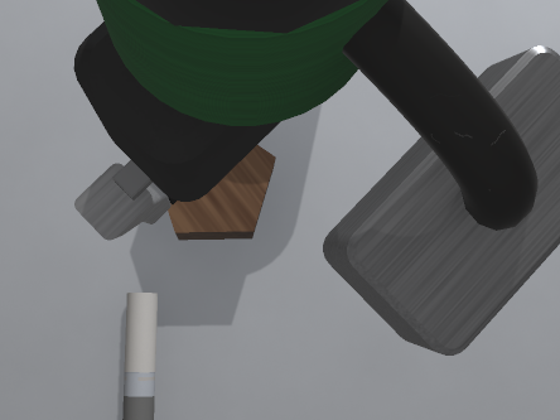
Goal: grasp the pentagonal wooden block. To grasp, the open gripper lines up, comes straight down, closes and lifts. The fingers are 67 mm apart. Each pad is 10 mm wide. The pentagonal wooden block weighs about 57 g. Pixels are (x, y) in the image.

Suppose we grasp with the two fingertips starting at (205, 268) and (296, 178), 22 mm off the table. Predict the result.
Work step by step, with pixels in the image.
Way in: clear.
The fingers overlap it by 13 mm from their tips.
They meet a corner or a slope.
That's too steep for friction to hold.
Answer: It slips out as the fingers close.
